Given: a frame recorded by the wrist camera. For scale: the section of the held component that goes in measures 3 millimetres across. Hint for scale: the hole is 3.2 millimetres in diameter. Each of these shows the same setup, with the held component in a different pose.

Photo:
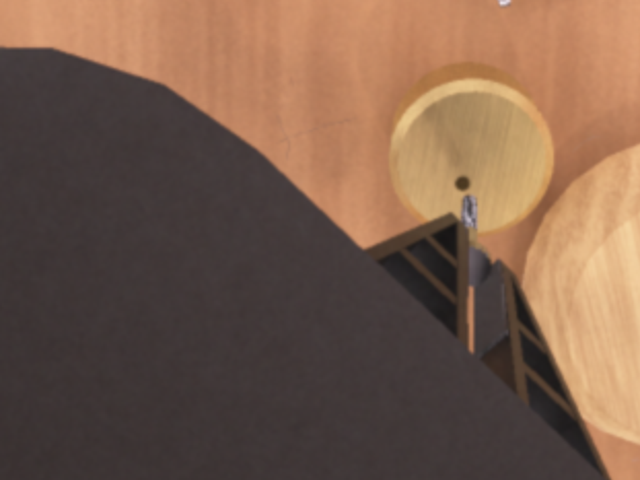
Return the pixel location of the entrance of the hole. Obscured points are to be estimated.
(462, 183)

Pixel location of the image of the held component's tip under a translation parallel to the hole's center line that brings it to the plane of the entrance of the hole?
(467, 190)

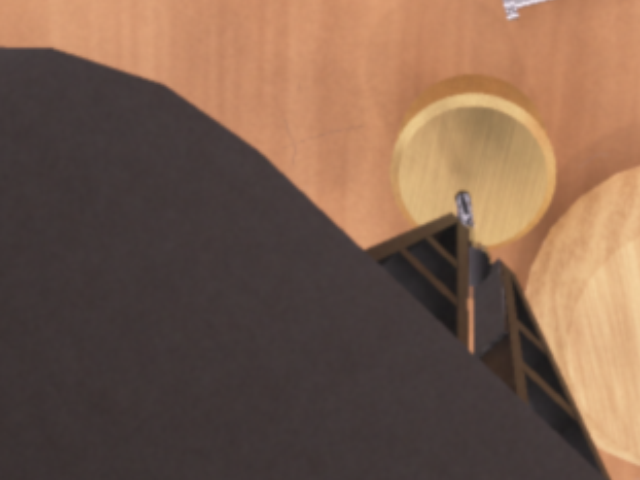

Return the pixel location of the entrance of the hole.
(462, 197)

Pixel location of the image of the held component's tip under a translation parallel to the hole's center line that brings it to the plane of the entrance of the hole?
(463, 191)

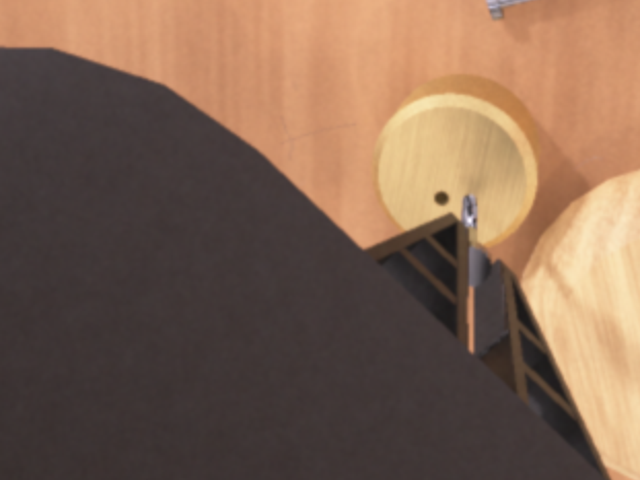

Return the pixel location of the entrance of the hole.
(441, 198)

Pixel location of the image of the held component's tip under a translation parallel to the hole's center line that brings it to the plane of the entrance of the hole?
(471, 195)

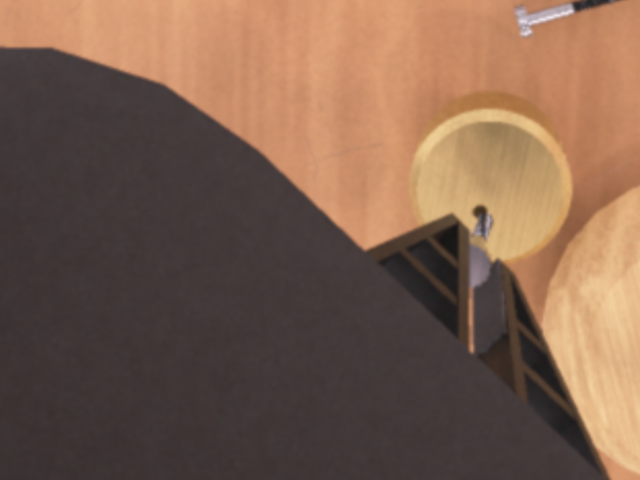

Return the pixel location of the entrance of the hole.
(480, 212)

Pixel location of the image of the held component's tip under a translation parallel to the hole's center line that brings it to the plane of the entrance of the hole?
(486, 206)

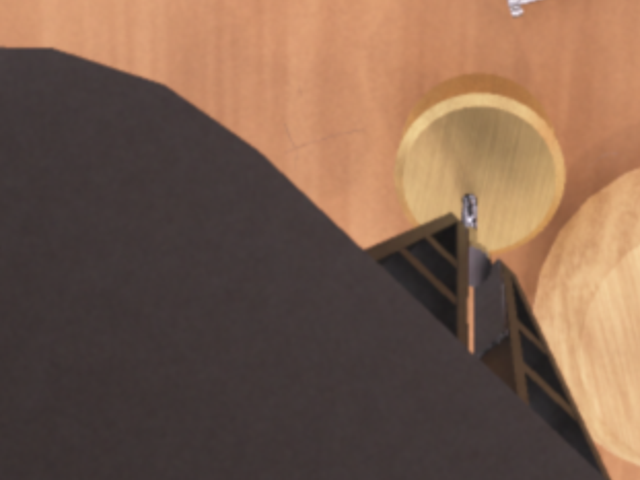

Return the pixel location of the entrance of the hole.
(469, 200)

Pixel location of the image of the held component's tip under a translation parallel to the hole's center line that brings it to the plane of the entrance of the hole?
(469, 200)
